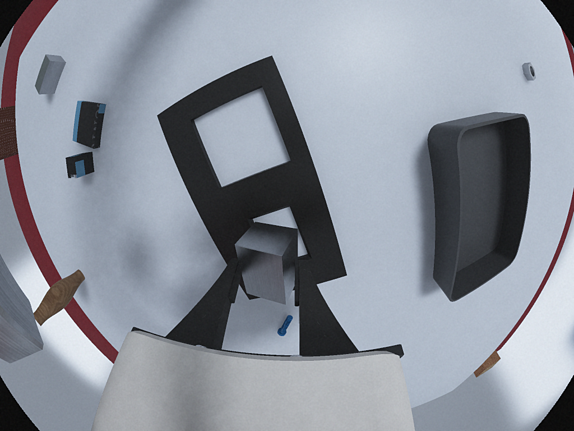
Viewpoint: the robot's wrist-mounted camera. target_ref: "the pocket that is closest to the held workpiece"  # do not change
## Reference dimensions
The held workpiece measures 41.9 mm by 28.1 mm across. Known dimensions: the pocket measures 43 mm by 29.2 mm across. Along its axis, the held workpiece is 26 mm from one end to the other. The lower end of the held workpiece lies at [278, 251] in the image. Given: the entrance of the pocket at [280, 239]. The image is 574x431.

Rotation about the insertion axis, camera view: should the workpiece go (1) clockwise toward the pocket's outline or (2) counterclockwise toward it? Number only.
2

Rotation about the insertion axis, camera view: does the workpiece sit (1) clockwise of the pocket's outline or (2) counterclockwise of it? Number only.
1

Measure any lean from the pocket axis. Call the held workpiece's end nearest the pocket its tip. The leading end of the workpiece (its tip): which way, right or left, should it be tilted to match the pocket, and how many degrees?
Left, 17.0°

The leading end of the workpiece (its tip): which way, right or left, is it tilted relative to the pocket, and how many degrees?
Right, 17.0°

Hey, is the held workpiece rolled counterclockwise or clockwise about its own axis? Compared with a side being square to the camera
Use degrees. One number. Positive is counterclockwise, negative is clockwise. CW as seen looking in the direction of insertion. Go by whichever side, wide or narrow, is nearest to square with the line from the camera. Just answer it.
27.1

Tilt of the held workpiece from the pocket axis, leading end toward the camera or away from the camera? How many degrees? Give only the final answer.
toward, 9.6°
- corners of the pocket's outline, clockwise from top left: [250, 220], [289, 207], [308, 257], [273, 267]
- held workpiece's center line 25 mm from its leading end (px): [262, 277]
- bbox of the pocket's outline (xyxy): [250, 207, 308, 267]
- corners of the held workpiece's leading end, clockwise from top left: [255, 221], [297, 228], [298, 277], [262, 268]
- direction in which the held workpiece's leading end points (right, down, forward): [0.34, -0.46, 0.82]
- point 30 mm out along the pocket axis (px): [277, 264]
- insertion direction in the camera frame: [0.03, -0.37, 0.93]
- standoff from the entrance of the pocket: 14.4 mm
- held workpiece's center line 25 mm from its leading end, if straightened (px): [274, 275]
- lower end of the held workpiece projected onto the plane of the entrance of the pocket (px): [279, 240]
